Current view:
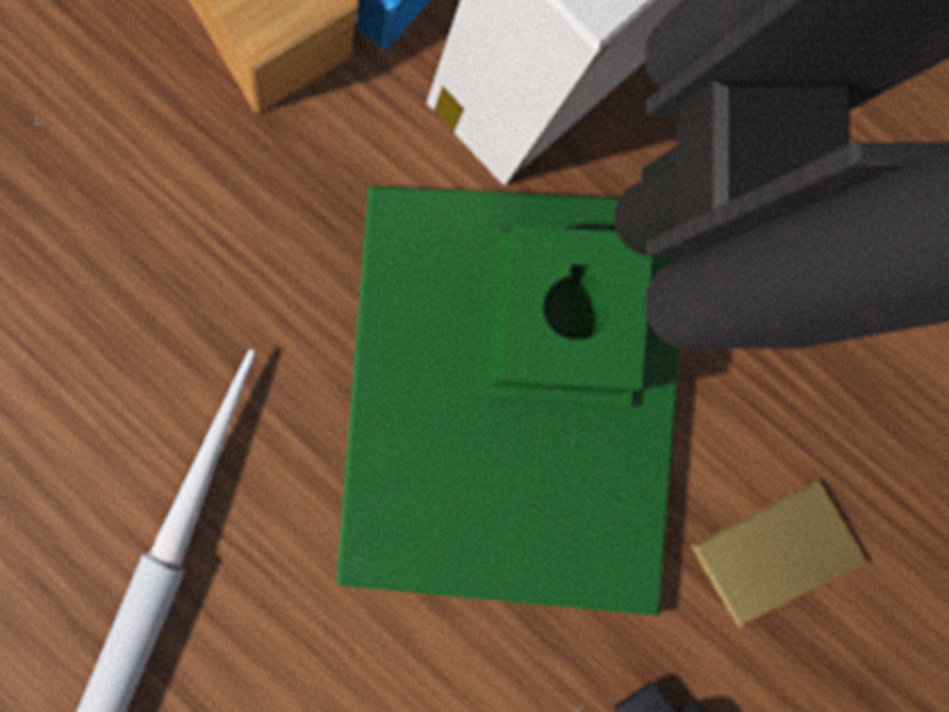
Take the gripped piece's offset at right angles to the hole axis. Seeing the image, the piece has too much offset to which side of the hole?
The right

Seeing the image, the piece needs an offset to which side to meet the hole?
The left

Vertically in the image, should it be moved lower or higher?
Lower

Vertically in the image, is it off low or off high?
High

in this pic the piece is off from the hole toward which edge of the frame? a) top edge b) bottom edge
a

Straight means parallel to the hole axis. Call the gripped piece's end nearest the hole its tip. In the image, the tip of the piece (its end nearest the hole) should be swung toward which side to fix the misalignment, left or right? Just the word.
right

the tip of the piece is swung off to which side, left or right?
left

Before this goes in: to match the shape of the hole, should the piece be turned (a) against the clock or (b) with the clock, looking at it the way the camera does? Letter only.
b

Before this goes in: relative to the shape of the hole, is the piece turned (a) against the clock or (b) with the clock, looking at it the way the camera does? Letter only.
a
